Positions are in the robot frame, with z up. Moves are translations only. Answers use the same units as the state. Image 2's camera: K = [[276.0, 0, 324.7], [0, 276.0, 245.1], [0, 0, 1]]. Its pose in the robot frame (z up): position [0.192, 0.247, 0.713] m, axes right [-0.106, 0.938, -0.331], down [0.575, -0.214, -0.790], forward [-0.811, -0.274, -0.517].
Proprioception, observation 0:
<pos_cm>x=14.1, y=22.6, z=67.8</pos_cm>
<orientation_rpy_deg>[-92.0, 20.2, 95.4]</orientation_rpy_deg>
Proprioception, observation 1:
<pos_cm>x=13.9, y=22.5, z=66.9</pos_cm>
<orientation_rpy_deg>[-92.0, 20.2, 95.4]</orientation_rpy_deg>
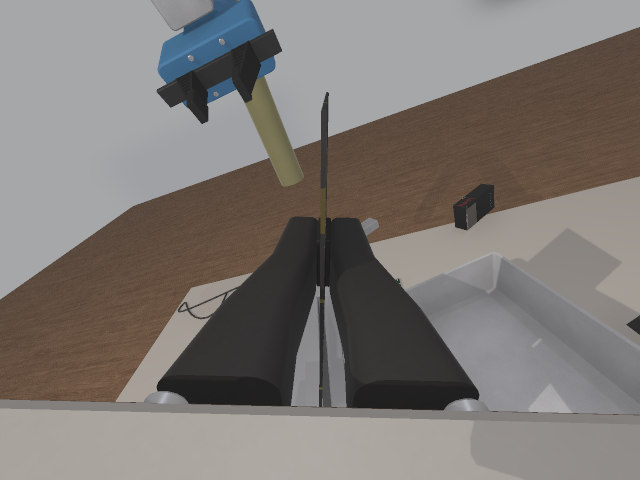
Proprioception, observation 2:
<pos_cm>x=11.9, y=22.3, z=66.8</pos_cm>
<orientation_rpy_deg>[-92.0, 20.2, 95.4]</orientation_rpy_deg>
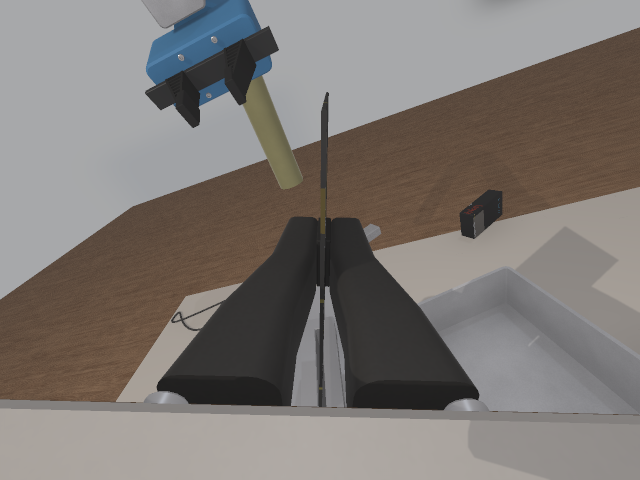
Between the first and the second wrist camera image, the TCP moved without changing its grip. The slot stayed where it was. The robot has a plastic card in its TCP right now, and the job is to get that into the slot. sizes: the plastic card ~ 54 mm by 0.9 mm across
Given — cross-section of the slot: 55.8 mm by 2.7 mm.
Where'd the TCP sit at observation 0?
x=14.1, y=22.6, z=67.8
